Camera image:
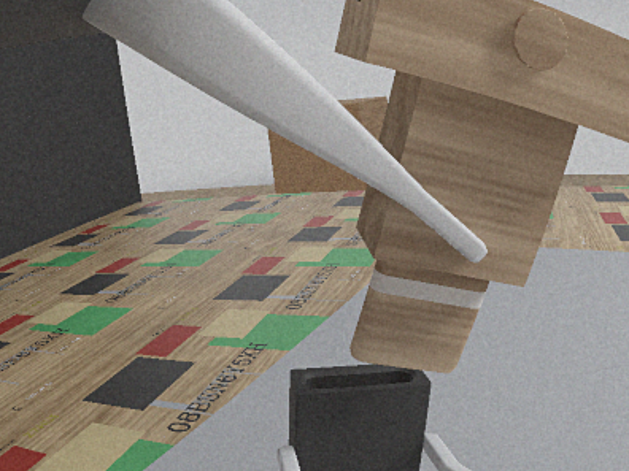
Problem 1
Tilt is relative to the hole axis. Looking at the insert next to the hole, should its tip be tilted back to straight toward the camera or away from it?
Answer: Its tip should be tilted back toward the camera.
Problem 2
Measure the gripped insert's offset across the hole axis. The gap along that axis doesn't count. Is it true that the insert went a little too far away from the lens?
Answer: No
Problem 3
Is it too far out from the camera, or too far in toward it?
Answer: Too far in toward the camera, 12.4 mm.
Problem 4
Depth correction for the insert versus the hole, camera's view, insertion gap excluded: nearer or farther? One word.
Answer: farther
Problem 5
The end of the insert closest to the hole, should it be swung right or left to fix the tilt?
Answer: It should be swung right.
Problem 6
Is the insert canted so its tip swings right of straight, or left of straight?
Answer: Left
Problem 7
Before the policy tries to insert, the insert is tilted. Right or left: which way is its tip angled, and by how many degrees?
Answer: Left, 13 degrees
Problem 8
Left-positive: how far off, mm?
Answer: -10.0 mm
